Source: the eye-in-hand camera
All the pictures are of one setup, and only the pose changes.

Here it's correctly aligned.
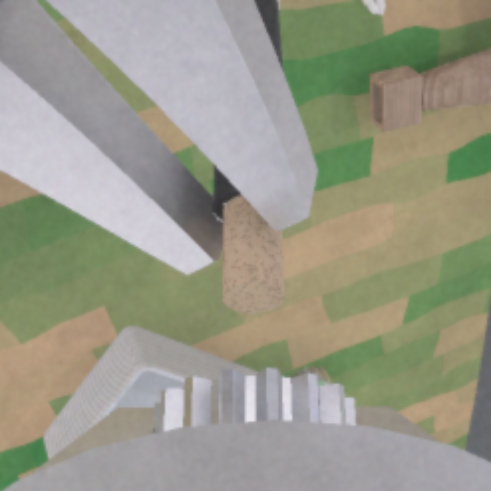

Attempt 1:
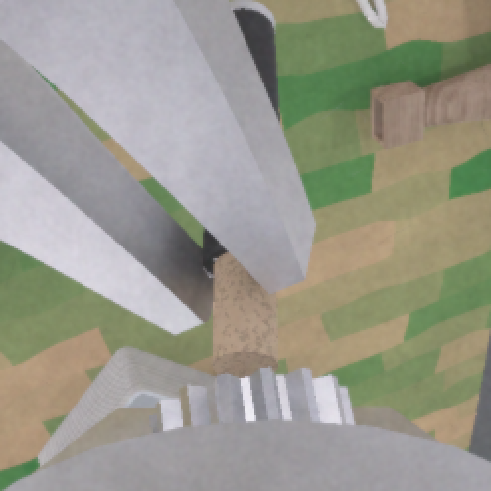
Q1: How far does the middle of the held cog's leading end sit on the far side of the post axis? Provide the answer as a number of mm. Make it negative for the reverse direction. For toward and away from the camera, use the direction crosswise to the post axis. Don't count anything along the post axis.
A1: 2.7
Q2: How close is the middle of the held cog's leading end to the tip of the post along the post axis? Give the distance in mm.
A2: 6.7 mm

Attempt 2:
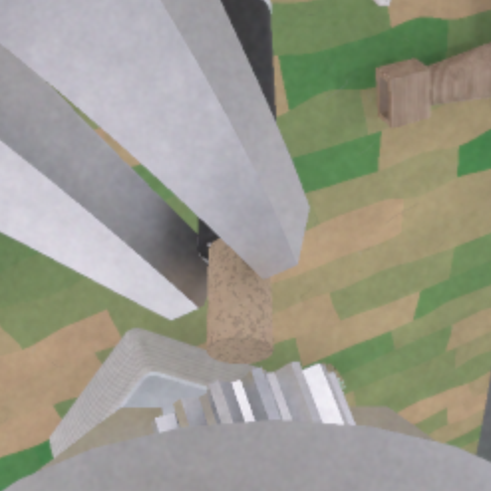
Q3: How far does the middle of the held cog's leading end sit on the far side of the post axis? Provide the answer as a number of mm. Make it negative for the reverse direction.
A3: 3.4
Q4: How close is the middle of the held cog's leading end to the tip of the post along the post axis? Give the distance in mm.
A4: 9.3 mm

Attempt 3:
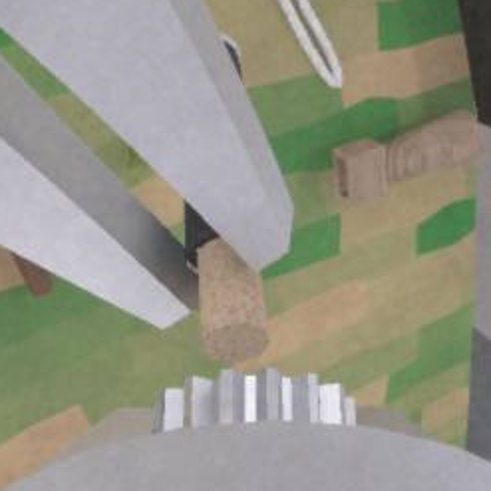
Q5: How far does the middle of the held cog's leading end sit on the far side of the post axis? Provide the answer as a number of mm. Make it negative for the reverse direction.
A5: 6.0
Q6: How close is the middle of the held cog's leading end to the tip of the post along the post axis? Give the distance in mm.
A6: 9.2 mm

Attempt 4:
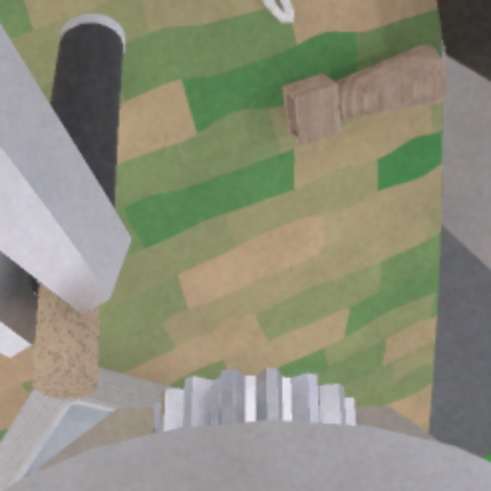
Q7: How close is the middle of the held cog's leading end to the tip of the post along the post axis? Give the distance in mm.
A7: 4.8 mm

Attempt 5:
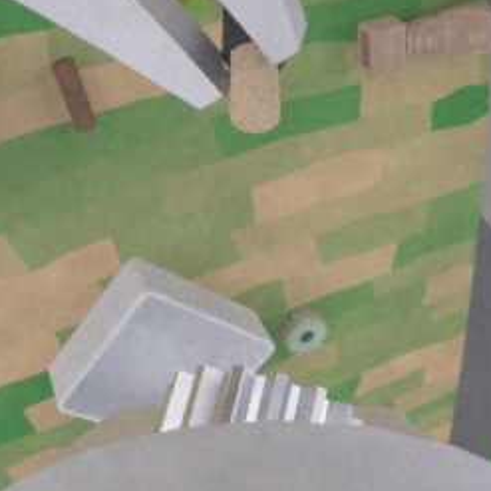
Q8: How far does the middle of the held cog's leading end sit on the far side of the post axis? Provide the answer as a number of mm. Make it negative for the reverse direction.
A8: -2.2
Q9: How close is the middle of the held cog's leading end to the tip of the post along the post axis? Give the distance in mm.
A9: 68.6 mm

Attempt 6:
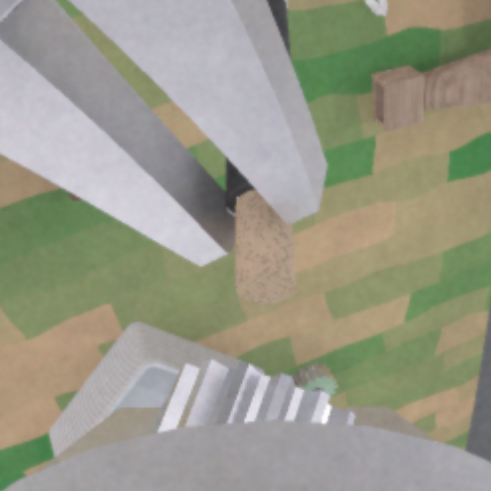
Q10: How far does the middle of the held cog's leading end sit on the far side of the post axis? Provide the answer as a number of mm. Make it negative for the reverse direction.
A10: -3.2
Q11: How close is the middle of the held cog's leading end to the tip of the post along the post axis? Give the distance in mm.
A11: 25.2 mm

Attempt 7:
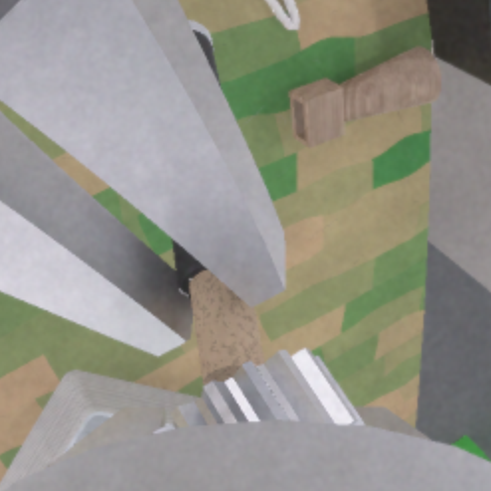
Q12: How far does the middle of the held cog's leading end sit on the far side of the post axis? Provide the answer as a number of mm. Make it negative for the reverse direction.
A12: -1.8
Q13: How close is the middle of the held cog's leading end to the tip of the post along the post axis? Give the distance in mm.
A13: 6.6 mm
